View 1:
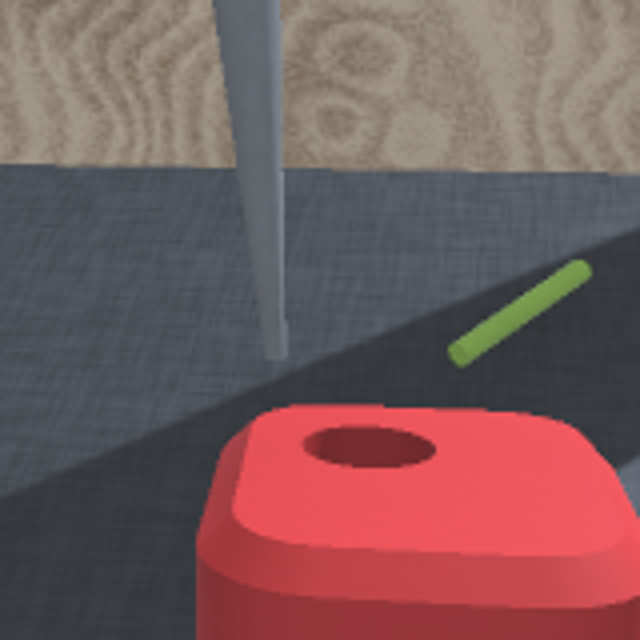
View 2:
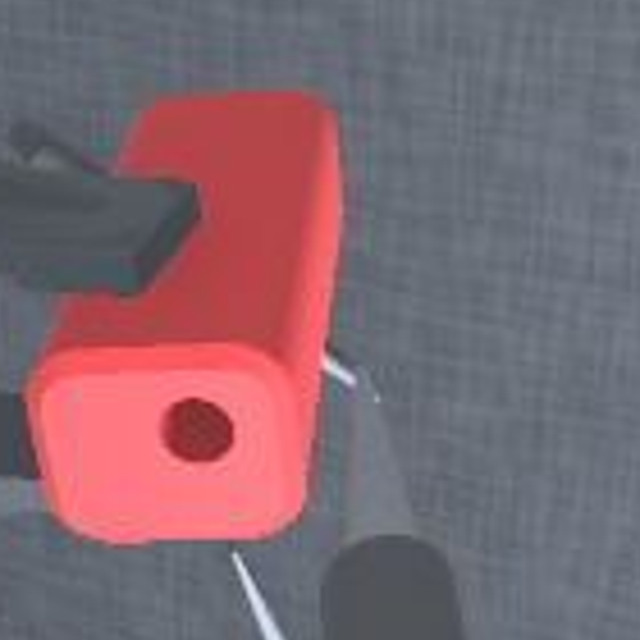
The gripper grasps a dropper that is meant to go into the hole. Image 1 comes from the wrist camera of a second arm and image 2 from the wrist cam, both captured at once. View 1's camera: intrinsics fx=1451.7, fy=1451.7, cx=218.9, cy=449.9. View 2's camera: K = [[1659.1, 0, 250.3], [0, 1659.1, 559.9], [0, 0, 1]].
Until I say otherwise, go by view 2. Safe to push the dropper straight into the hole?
Not yet. Tilt the dropper's back end 4° left and 8° to the far side, pivoting on its tip. Shift the dropper 17.1 mm left and 11.8 mm to the far side. Then guide it straight in.

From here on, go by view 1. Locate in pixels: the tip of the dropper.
x=275, y=359

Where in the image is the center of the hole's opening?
x=368, y=446

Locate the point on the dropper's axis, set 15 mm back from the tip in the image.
x=260, y=167

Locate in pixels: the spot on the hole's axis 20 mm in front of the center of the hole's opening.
x=383, y=141

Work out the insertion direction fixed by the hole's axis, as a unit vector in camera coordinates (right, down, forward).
[-0.01, 0.95, 0.32]

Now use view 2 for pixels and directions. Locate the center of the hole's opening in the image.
x=196, y=431

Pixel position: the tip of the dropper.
x=361, y=371

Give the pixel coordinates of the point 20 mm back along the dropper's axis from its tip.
x=371, y=453

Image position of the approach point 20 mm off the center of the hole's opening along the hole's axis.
x=172, y=534

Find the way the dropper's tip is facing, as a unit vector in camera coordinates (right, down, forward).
[0.01, -0.50, 0.86]

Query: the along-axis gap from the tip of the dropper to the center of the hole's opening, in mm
0.6

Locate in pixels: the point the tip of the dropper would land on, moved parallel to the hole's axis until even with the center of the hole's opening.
x=361, y=369

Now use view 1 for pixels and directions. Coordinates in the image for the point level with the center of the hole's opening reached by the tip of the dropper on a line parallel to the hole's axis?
x=275, y=366
